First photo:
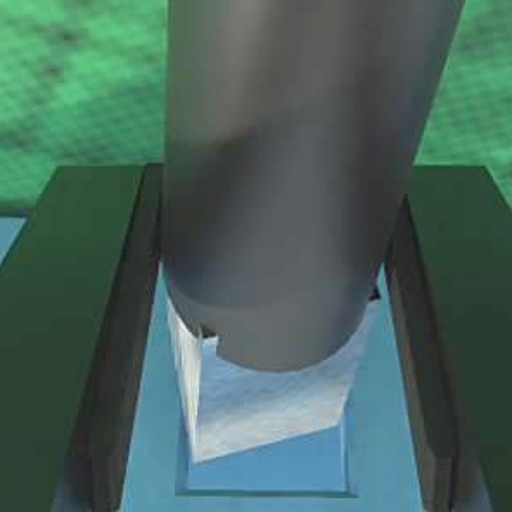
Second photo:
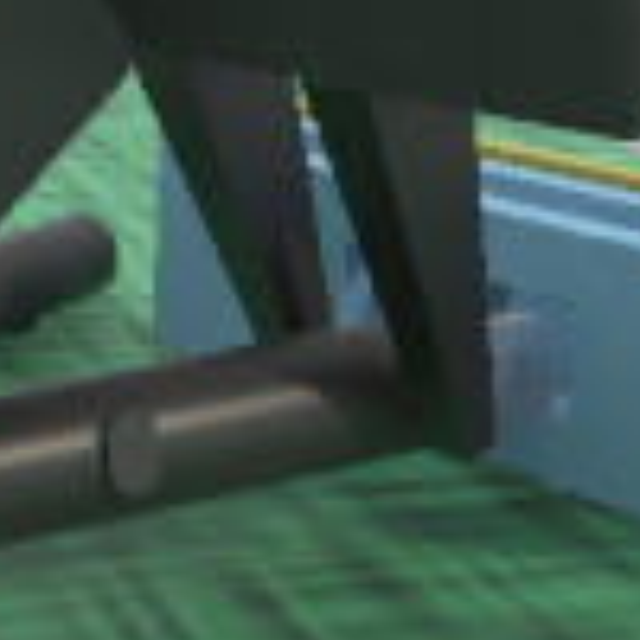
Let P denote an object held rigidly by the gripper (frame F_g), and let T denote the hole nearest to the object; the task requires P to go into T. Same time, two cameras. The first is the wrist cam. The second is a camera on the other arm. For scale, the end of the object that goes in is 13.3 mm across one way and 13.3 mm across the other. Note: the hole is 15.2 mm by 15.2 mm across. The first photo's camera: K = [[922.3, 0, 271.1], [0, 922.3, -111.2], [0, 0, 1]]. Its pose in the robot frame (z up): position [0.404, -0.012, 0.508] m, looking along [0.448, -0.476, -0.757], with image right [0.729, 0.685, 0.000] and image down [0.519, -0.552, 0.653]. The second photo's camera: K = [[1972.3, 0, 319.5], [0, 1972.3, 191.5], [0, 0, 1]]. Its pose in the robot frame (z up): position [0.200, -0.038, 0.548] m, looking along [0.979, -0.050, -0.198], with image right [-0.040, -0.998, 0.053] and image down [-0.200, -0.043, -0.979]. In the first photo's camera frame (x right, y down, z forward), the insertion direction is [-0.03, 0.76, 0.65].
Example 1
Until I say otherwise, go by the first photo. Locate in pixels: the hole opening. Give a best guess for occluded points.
(267, 398)
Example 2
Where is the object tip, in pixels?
(248, 370)
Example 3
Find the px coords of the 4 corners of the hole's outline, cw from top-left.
(194, 318), (340, 320), (350, 488), (183, 486)
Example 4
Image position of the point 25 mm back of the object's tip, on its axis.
(270, 235)
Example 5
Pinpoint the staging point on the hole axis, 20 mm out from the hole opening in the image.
(273, 302)
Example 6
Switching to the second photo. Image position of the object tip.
(515, 361)
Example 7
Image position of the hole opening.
(526, 348)
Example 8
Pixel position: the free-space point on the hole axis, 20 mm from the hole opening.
(431, 371)
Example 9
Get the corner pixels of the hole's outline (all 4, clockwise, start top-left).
(490, 285), (572, 308), (564, 413), (483, 386)
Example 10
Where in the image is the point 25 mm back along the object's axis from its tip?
(383, 389)
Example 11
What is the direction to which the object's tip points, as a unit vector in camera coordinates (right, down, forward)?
[0.76, -0.09, 0.65]
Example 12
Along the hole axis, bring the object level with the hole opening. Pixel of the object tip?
(536, 356)
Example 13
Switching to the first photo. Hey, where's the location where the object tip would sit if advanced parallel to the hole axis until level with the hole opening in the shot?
(247, 390)
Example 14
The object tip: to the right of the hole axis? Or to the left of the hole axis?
Left
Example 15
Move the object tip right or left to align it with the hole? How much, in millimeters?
Right, 1.9 mm
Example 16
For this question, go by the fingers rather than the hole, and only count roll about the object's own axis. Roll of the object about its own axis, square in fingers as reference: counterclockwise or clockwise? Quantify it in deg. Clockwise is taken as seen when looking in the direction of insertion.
Counterclockwise, 15°
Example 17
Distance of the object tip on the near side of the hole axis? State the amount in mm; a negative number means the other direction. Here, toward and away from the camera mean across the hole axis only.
-0.6
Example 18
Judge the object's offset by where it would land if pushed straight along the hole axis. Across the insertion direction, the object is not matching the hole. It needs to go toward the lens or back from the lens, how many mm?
Toward the lens, 0.6 mm.
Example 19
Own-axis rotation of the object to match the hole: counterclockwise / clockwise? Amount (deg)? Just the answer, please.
Clockwise, 15°
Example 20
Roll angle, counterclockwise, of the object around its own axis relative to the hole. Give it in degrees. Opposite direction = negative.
15
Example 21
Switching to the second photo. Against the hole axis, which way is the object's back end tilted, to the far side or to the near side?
Far side
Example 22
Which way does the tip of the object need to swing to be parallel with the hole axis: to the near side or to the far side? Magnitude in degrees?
Far side, 3°
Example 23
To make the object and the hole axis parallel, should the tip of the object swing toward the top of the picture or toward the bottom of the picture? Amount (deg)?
Up, 1°
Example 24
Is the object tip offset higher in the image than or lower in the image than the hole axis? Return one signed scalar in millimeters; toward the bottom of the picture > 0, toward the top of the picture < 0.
1.4
